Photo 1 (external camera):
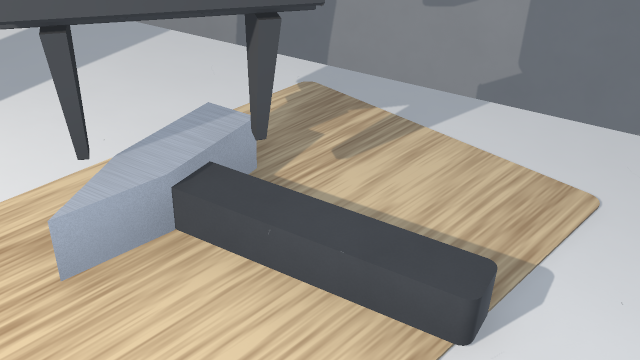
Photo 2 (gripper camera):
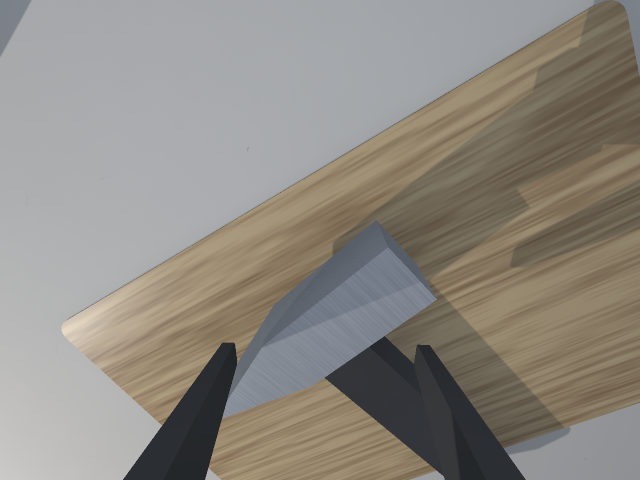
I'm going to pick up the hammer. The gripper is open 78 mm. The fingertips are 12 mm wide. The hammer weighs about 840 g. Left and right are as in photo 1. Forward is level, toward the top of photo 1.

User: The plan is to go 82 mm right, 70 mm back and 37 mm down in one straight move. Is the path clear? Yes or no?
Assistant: No
